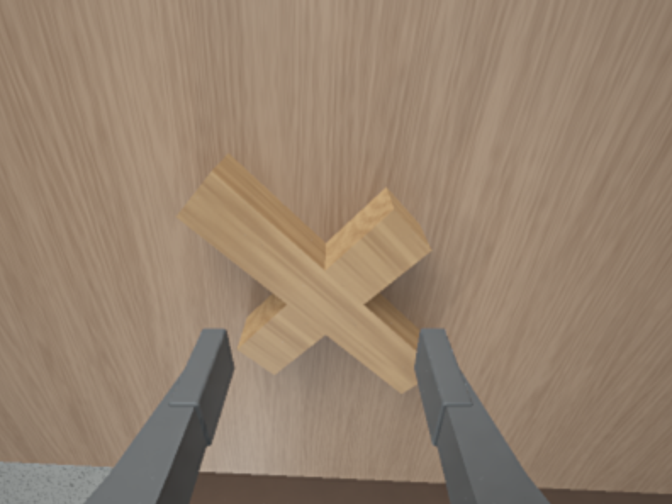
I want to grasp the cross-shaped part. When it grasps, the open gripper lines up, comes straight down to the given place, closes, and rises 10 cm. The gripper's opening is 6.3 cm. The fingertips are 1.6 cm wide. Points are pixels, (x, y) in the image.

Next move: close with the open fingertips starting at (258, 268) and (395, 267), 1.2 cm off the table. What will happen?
A finger hits the cross-shaped part on the way in.
